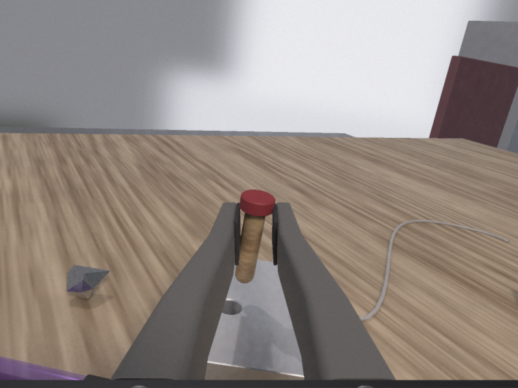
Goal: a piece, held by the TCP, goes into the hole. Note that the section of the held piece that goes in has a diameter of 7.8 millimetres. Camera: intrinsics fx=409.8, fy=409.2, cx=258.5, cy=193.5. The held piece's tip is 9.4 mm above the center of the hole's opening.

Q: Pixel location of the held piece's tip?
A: (243, 281)
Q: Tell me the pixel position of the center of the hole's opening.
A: (229, 306)
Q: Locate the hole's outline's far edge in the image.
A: (231, 299)
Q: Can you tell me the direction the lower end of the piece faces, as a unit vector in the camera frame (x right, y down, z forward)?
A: [-0.16, 0.91, 0.39]
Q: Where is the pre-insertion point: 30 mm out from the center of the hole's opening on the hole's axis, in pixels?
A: (239, 238)
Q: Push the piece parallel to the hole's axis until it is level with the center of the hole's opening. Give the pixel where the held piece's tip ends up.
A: (240, 301)
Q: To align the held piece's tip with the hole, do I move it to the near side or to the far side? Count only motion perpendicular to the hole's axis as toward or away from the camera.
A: Near side
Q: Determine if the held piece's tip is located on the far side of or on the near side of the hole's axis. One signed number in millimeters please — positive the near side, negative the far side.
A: -4.4
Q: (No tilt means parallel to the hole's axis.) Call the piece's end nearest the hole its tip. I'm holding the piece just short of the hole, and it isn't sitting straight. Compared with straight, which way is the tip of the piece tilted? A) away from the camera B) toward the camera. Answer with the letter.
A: A
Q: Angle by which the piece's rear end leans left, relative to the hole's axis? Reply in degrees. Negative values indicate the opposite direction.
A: -1
